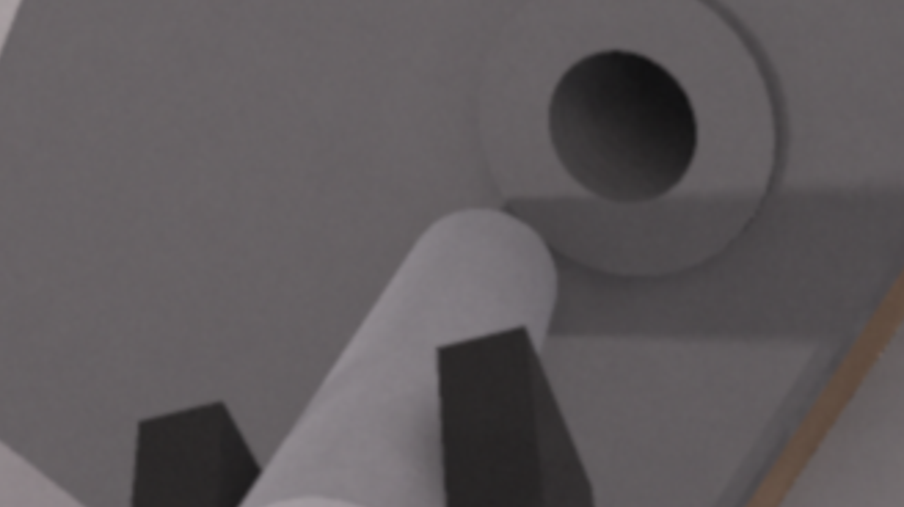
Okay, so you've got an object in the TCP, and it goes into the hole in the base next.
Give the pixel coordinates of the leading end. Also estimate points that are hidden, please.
(482, 279)

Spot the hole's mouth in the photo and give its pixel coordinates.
(621, 127)

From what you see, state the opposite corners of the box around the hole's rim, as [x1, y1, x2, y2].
[548, 50, 696, 202]

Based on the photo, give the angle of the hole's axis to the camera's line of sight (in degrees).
25.6°

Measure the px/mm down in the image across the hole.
14.0

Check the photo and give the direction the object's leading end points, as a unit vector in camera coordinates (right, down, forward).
[0.16, -0.14, 0.98]

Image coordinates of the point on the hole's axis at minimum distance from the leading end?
(604, 139)

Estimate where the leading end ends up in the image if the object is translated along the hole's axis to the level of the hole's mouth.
(501, 265)

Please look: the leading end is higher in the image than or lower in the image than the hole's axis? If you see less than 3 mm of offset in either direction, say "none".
Lower

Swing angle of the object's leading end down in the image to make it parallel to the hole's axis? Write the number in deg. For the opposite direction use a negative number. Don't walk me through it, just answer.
-7.8

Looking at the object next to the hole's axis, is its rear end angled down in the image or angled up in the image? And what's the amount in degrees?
Up, 7.8°

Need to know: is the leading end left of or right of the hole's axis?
Left

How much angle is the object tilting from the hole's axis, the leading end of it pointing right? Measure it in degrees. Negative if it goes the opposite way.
-17.7

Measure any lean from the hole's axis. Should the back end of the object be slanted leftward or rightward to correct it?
It should be slanted leftward.
